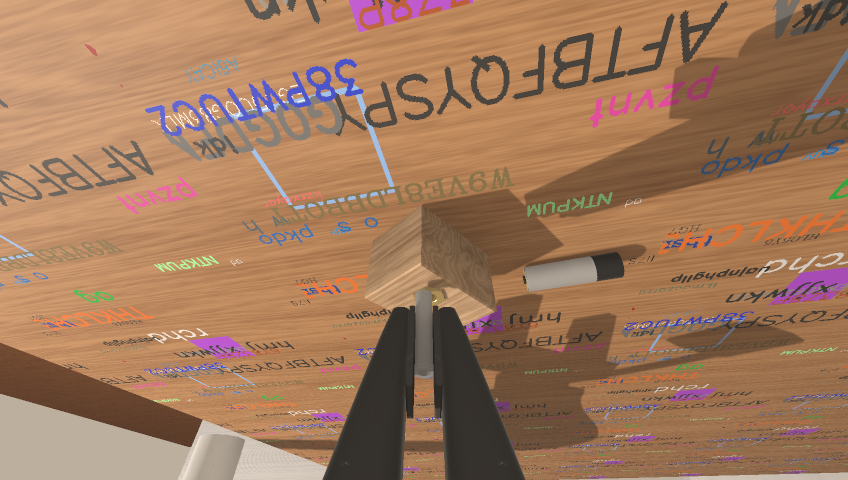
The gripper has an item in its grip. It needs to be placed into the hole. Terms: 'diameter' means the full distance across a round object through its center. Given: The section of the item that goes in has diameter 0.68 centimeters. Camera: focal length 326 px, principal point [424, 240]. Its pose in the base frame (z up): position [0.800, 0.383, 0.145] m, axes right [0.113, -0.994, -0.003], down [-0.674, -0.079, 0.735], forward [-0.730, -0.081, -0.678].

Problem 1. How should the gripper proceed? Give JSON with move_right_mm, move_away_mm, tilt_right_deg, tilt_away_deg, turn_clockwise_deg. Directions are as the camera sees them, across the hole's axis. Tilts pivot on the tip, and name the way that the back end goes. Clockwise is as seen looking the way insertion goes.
{"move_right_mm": 2.4, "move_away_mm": 8.3, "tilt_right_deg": 0, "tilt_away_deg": 0, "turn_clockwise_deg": 0}

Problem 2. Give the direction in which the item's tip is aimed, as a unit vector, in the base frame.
[0.01, 0.00, -1.00]

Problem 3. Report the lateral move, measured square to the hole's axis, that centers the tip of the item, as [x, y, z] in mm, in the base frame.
[-8.0, -3.3, 0.0]

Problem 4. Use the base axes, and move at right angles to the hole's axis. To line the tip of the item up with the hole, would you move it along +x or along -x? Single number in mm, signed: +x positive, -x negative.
-8

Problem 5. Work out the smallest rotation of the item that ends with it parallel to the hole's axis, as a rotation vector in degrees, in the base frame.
[0, 0, 0]

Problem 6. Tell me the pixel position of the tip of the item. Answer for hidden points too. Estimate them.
[424, 294]

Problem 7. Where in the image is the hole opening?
[429, 298]

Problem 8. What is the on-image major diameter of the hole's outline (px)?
15

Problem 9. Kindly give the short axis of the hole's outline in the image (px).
8

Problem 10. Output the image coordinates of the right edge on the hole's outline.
[437, 298]

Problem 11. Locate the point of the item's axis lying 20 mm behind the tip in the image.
[424, 337]

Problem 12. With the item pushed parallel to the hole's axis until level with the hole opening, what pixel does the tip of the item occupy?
[424, 287]

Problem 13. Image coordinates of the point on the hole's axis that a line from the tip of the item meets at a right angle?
[429, 304]
